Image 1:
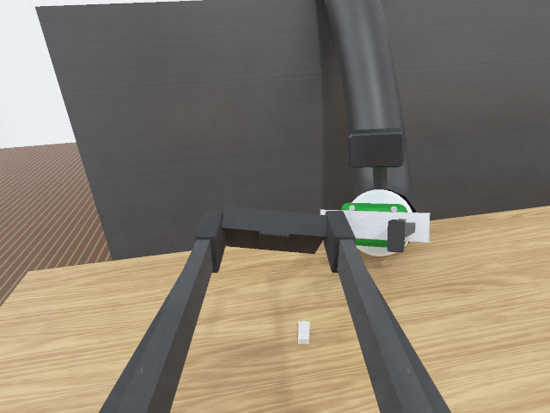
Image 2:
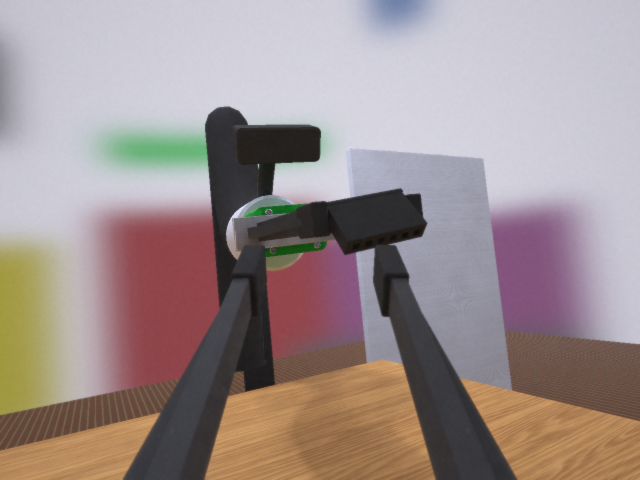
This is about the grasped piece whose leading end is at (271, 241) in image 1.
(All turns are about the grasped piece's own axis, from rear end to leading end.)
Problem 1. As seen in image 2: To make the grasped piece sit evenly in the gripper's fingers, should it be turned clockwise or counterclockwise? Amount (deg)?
clockwise, 4°

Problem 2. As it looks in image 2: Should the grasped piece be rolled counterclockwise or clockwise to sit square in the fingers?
clockwise

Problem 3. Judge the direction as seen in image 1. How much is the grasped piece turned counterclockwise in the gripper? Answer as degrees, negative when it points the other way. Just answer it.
-4

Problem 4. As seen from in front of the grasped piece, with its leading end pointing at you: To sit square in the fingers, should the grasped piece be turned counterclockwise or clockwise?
clockwise
